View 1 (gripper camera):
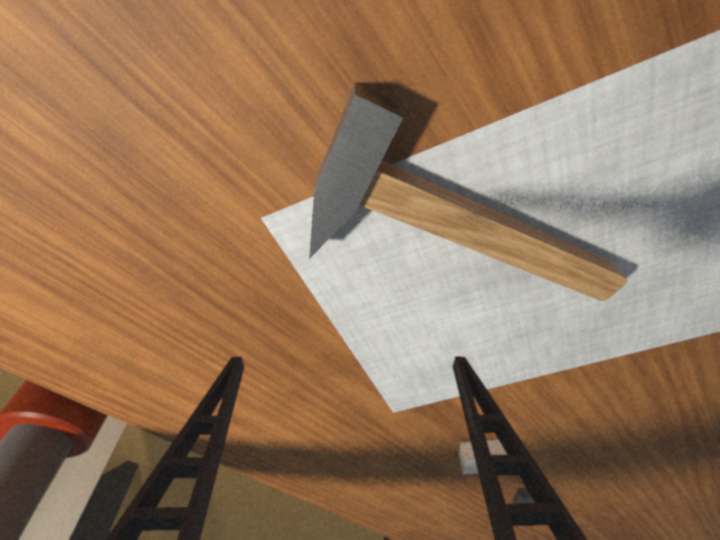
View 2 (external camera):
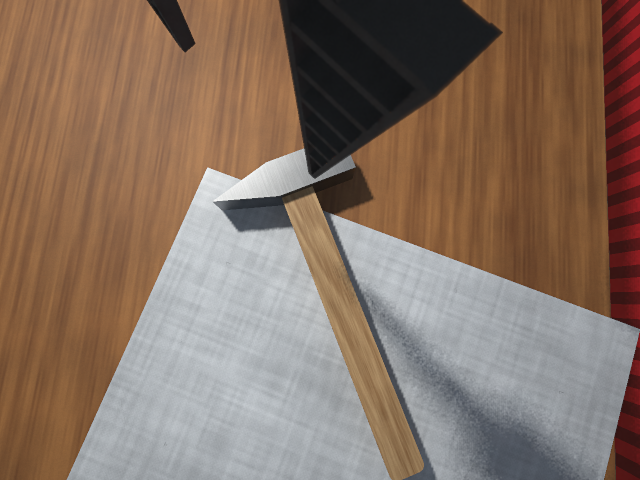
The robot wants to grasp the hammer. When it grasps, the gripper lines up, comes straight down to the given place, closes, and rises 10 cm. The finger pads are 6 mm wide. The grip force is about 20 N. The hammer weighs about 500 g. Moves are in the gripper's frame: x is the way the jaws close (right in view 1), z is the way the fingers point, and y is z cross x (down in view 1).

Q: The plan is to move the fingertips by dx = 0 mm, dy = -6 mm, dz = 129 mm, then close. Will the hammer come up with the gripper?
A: No
